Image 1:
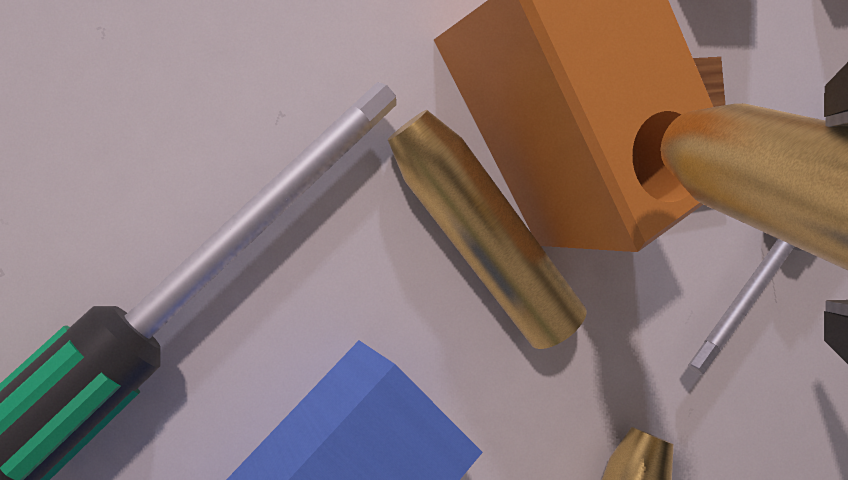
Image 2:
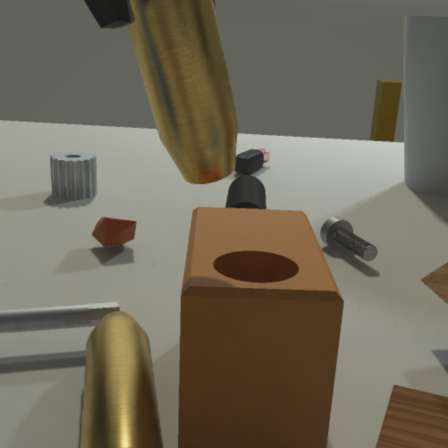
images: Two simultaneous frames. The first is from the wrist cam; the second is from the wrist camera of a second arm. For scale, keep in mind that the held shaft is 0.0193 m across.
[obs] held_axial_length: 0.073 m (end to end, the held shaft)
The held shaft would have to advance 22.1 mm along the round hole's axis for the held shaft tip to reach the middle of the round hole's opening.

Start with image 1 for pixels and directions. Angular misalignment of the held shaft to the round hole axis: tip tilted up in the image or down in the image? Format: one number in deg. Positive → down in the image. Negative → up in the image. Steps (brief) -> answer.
Tip at (690, 143)
30 mm back along its center line: (808, 182)
If it were straight, that would be at (834, 121)
The difference has a component of 57.5 px down in the image
At about 6.45 px/mm, that's 57.5 / 6.45 = 8.9 mm
Its rear end leans asin(8.9 / 30) = 17° that way, so its tip points up in the image
Final answer: -17

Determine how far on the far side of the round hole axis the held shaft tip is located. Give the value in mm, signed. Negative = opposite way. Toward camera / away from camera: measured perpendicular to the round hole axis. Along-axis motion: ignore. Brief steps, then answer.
Image 1: tip at (690, 143), round hole at (669, 156)
Image 2: tip at (209, 171), round hole at (255, 265)
Let g be the gap along the axis, d the offset away from image 1's camera, and s the offset downward in image 1
s ≈ -2.1 mm
In image 1 it looks 4.1 mm out along the axis: 0.67 g + 0.74 d + 0.01 s = 4.1
In image 2 it looks 22.8 mm out along the axis: 0.93 g - 0.11 d - 0.35 s = 22.8
Solving: g = 22.0 mm, d = -14.4 mm
Final answer: -14.4

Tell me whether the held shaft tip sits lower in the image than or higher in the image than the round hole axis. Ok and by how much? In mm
2.1 mm higher

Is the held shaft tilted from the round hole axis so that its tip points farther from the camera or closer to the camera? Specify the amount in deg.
9 degrees farther
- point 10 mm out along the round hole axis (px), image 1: (701, 152)
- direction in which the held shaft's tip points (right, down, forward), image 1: [-0.24, -0.34, 0.91]
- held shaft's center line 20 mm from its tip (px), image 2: (190, 95)
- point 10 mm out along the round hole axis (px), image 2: (258, 228)
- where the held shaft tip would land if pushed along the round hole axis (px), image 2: (206, 253)
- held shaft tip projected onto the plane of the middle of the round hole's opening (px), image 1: (619, 154)

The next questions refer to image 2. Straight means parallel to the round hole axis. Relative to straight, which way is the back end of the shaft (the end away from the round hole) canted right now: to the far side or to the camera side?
Camera side

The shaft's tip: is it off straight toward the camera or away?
Away, by 14°.
